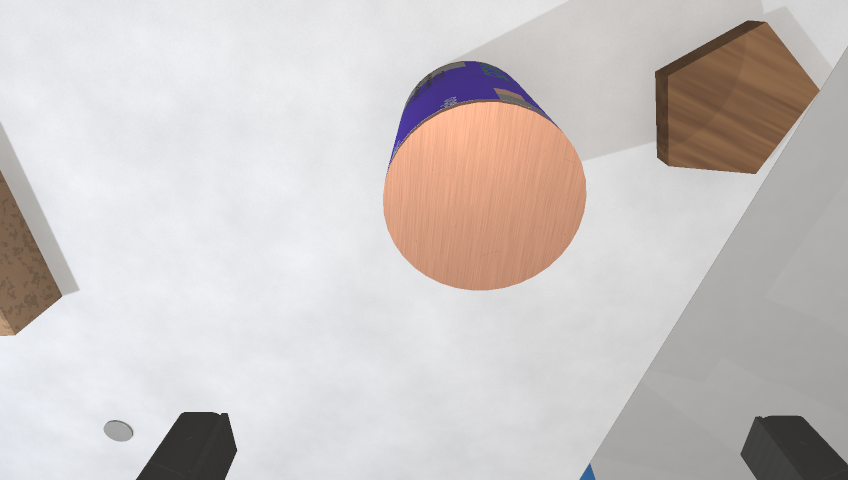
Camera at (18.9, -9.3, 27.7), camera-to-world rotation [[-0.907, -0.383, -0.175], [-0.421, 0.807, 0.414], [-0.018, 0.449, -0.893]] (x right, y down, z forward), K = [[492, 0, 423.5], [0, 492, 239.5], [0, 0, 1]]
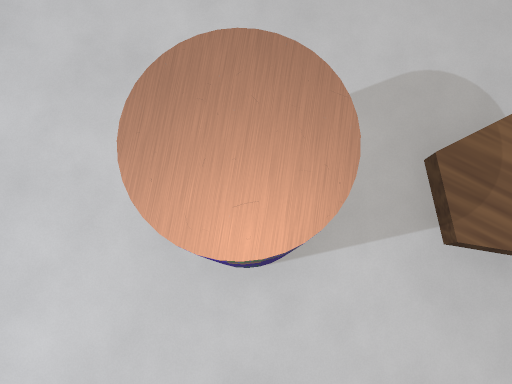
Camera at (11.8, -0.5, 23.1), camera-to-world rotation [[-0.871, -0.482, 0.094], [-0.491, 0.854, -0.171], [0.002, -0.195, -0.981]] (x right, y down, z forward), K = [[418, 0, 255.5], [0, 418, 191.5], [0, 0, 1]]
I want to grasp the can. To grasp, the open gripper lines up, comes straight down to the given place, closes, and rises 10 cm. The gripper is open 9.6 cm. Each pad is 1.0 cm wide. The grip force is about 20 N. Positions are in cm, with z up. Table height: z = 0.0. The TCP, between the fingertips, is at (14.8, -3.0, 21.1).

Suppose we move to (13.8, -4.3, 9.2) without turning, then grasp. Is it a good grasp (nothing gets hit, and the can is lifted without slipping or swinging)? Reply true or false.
true
